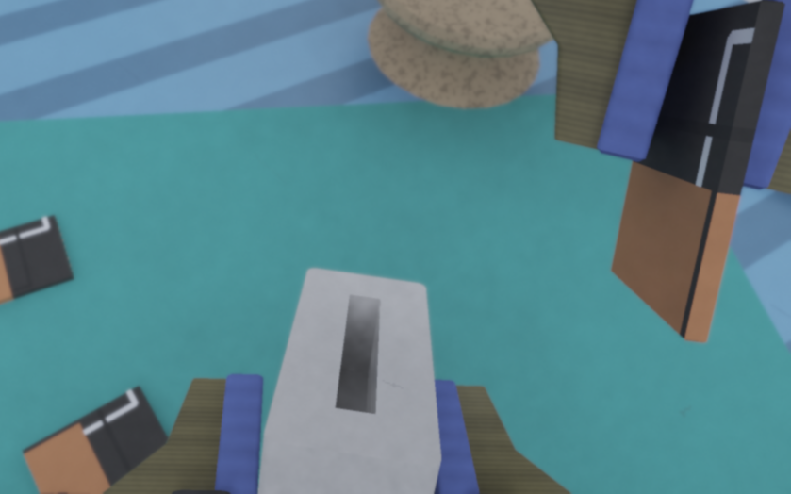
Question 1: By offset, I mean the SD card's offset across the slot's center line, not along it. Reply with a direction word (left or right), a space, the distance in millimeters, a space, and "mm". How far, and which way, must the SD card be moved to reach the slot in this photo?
left 31.5 mm
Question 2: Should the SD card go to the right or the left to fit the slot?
It should go to the left.
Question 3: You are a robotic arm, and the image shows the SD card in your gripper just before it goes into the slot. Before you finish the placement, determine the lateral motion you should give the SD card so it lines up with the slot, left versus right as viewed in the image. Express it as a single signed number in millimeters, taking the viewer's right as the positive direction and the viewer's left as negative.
-31.5 mm
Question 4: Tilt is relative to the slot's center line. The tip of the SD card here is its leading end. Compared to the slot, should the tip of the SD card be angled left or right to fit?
Left.
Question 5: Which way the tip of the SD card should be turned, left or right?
It should be turned to the left.
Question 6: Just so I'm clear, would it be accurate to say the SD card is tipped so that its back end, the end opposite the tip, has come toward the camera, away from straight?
No
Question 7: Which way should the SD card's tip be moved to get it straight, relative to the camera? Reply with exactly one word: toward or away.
away
